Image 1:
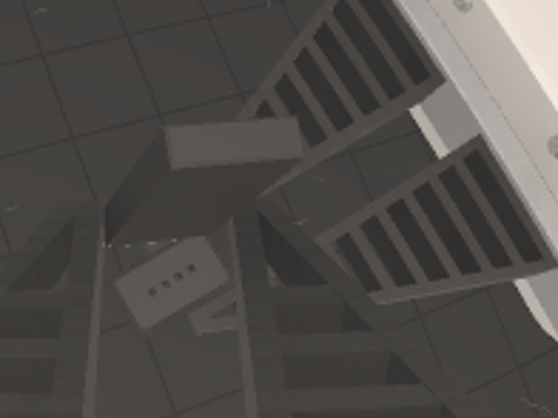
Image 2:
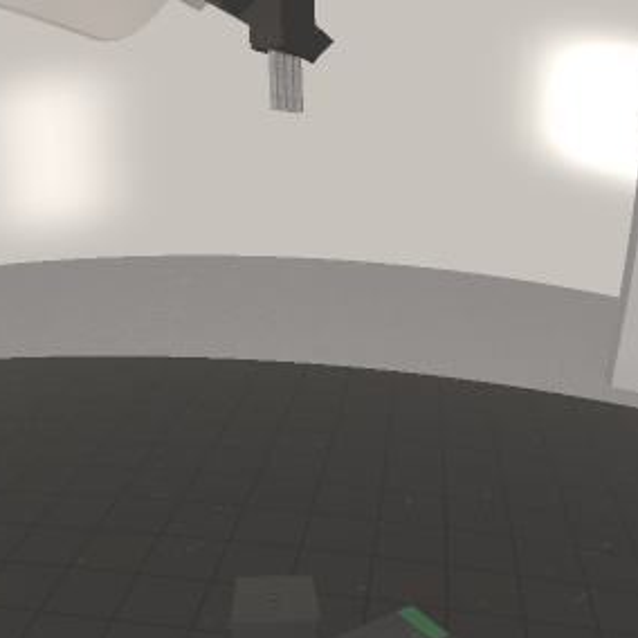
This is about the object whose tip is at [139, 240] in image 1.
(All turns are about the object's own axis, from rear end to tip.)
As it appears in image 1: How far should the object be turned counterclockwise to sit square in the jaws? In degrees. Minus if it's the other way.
-9
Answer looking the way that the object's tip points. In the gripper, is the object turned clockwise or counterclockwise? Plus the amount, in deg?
counterclockwise, 9 deg
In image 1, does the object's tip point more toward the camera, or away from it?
away
